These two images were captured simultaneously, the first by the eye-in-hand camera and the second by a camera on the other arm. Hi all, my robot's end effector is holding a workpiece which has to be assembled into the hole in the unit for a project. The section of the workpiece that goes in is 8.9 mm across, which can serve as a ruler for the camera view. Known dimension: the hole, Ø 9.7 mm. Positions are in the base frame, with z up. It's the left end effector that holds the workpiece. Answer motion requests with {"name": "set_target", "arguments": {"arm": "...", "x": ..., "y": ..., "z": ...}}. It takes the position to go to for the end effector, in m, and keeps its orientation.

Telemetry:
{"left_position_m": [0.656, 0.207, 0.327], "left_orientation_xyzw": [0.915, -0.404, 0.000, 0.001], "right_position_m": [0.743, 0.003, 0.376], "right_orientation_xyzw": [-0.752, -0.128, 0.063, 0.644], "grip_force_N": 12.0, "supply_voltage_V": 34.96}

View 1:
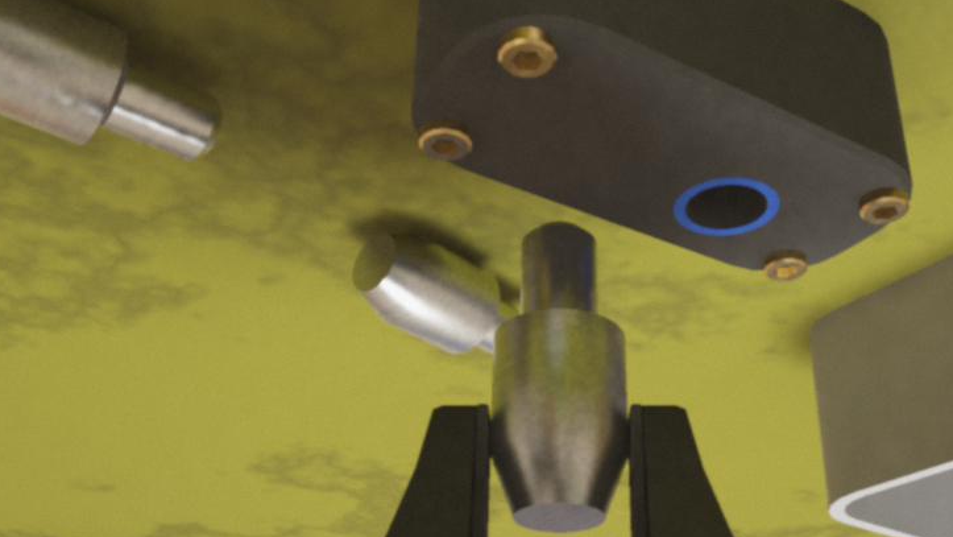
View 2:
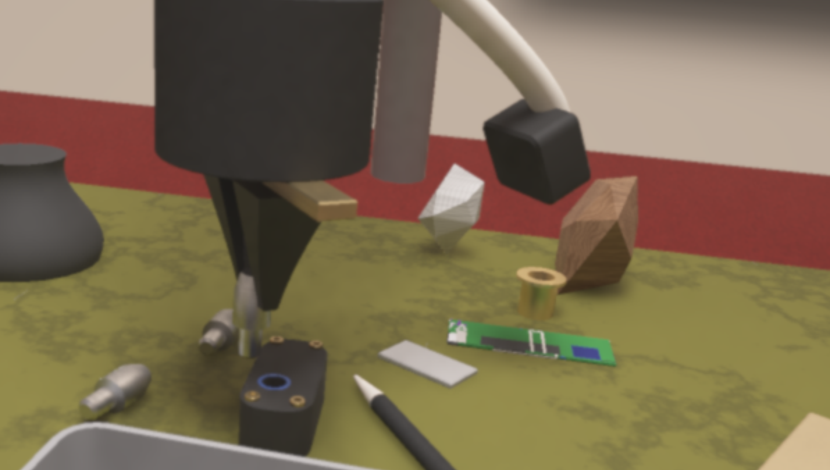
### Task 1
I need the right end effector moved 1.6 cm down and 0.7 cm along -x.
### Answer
{"name": "set_target", "arguments": {"arm": "right", "x": 0.736, "y": 0.003, "z": 0.360}}
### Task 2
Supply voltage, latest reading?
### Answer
34.96 V
